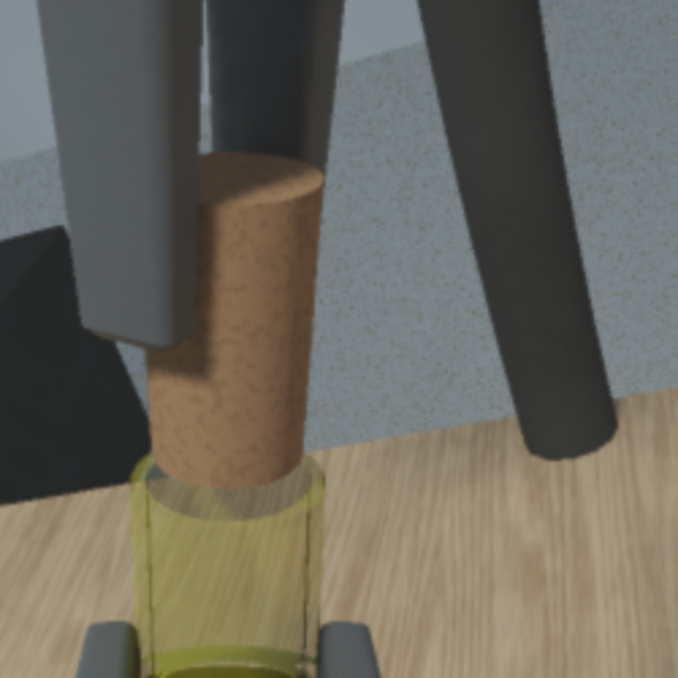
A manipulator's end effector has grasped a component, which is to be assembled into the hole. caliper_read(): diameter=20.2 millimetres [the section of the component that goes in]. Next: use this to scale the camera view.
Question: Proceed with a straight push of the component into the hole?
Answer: Yes. It's lined up and straight, so push it straight in.
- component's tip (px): (227, 452)
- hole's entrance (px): (228, 479)
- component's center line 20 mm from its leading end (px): (227, 300)
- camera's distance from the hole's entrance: 16.5 cm
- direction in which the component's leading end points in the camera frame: [0.00, 0.89, 0.45]
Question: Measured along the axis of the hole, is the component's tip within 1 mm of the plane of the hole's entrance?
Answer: no
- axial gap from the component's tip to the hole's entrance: 3.9 mm
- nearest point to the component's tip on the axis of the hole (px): (228, 451)
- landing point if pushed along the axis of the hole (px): (227, 479)
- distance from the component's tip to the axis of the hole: 0.1 mm
